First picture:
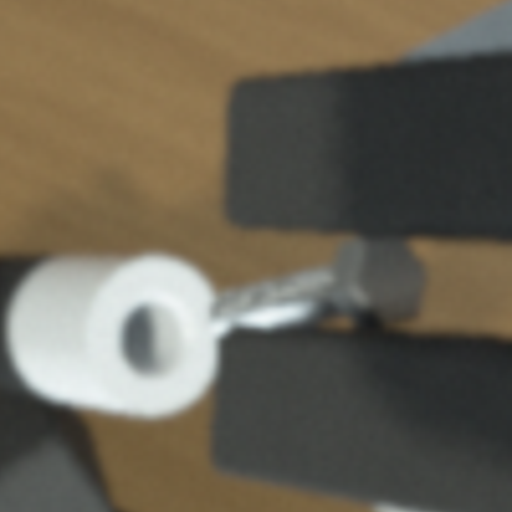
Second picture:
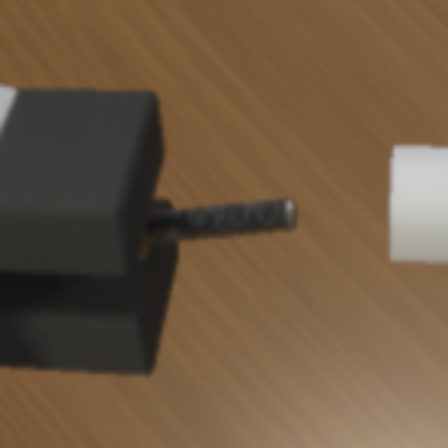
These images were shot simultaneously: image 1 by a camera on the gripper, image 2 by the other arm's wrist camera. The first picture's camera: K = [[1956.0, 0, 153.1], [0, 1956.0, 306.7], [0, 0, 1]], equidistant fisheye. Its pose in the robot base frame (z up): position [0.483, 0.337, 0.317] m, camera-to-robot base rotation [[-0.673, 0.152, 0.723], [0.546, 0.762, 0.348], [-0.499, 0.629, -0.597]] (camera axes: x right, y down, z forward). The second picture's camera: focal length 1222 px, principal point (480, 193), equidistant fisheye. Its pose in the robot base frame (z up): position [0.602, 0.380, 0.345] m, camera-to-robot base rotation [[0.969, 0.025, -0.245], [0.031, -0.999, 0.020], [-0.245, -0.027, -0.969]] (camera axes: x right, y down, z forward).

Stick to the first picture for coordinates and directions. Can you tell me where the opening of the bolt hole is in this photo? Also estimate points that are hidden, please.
(155, 336)
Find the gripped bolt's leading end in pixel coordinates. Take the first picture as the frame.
(228, 318)
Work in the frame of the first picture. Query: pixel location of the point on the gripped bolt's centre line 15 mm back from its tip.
(382, 280)
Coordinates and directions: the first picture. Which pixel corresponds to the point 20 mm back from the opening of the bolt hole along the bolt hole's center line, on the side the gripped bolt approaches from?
(344, 356)
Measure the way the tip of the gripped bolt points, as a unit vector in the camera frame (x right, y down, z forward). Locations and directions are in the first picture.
[-0.50, 0.13, 0.86]
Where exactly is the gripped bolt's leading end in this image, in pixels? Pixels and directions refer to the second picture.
(293, 213)
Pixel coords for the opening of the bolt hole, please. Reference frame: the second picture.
(392, 203)
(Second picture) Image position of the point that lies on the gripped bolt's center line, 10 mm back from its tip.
(182, 225)
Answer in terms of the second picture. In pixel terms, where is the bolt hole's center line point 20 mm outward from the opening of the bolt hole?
(158, 195)
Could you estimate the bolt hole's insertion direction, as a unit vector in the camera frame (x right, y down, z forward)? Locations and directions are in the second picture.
[1.00, 0.03, 0.05]
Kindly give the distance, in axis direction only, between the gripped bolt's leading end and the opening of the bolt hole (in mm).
8.4 mm
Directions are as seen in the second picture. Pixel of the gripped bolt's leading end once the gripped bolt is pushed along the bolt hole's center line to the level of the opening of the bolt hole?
(391, 216)
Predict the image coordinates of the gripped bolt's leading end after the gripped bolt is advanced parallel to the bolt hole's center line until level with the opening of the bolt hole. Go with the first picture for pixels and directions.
(155, 312)
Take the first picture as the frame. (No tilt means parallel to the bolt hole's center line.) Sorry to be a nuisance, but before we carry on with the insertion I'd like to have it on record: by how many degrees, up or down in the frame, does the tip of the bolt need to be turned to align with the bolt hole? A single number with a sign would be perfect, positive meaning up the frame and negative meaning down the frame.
+10°
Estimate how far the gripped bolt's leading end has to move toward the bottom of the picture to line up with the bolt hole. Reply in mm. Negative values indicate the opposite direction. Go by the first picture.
1.5
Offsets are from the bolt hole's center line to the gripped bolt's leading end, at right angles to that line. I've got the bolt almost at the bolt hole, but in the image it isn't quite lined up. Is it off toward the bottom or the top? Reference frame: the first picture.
top
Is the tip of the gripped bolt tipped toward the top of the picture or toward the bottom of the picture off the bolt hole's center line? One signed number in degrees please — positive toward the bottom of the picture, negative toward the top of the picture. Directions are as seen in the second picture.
-7
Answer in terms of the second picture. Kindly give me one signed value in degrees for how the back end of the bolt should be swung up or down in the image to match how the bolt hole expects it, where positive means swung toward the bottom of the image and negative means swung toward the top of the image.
-7°
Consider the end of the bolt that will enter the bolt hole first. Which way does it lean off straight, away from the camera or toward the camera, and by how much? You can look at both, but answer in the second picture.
Toward the camera, 7°
